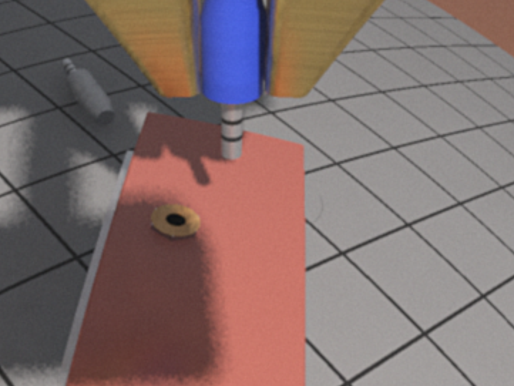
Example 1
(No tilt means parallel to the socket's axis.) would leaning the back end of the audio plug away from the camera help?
yes

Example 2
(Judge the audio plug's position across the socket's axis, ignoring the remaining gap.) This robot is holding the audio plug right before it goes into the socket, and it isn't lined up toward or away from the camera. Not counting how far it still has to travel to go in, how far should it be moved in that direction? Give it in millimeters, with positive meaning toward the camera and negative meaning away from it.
-3.0 mm

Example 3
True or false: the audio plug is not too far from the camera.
True

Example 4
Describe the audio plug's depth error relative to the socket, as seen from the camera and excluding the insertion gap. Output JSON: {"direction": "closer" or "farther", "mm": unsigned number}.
{"direction": "closer", "mm": 3.0}

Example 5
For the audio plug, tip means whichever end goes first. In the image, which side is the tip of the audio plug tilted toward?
Right

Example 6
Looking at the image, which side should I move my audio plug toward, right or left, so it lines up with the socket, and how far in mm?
Left, 7.2 mm

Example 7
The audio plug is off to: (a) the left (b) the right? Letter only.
b
